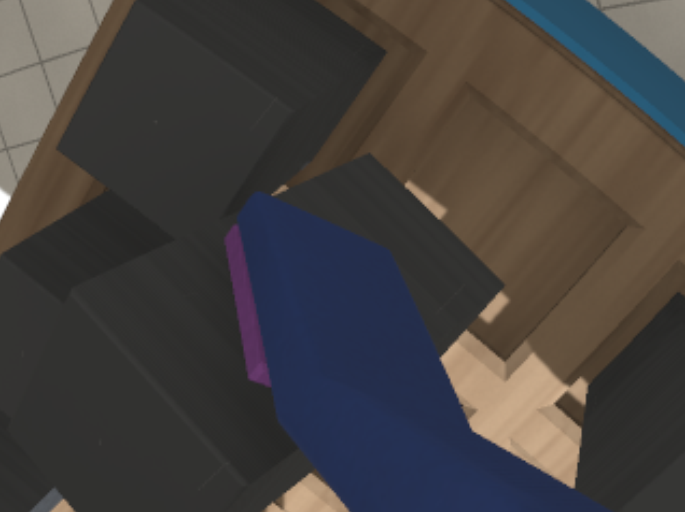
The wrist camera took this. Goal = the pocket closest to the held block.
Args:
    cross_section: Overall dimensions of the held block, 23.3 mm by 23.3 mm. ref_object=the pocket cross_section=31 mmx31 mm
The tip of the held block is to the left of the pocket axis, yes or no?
Yes
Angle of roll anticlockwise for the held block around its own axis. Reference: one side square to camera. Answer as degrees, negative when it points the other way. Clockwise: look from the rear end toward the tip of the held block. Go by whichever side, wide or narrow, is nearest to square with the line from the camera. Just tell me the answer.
15.3
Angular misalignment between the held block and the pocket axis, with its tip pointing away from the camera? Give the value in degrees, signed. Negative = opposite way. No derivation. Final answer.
-8.6
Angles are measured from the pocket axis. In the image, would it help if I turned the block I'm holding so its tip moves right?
No
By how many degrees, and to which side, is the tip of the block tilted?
15.2° to the right
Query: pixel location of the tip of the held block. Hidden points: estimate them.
(390, 277)
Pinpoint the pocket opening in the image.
(489, 238)
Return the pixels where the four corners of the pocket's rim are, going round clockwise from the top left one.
(469, 99), (627, 229), (503, 366), (357, 247)
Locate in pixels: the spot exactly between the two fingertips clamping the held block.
(227, 355)
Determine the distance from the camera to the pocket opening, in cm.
15.9 cm
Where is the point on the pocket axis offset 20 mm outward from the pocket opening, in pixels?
(471, 282)
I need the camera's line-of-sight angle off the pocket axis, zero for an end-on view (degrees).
19.2 degrees
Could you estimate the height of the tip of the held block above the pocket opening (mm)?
31.8 mm
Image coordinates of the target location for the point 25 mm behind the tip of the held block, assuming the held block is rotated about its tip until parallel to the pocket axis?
(339, 357)
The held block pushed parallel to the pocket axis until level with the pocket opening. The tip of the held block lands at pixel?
(434, 208)
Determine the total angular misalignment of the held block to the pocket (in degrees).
17.4 degrees
